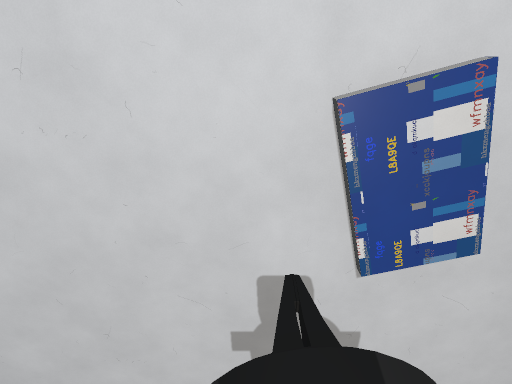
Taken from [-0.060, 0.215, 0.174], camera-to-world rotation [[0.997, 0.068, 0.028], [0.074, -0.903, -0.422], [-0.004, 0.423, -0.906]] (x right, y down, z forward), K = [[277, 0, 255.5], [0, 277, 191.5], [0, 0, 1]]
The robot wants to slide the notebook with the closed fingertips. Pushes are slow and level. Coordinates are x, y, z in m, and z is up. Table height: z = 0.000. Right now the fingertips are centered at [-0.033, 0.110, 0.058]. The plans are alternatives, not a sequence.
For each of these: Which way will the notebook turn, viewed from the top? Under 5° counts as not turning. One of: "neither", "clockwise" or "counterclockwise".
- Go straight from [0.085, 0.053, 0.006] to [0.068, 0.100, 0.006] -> neither
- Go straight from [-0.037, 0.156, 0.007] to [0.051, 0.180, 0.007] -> clockwise
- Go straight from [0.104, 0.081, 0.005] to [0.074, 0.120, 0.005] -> neither
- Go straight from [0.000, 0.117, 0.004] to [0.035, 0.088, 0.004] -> counterclockwise
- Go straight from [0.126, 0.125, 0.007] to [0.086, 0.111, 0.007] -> clockwise
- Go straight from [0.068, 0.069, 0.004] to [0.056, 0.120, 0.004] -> neither
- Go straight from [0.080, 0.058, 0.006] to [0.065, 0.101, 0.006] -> neither
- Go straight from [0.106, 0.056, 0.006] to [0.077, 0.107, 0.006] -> neither
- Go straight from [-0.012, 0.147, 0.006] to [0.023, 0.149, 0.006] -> neither
